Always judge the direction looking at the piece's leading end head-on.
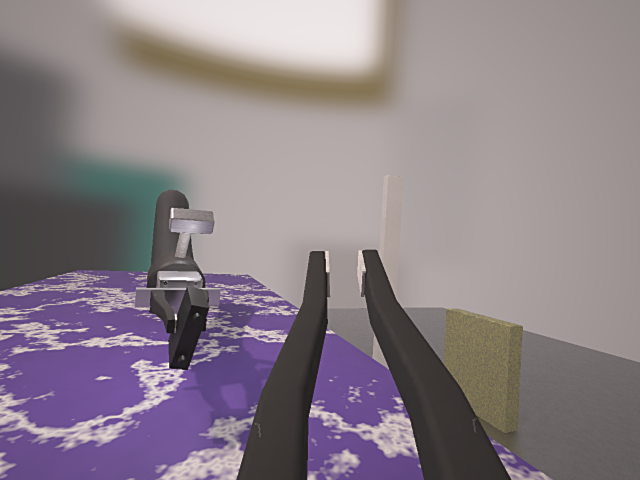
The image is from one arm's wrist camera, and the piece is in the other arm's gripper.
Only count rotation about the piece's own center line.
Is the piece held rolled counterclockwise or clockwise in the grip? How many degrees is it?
Clockwise, 12°
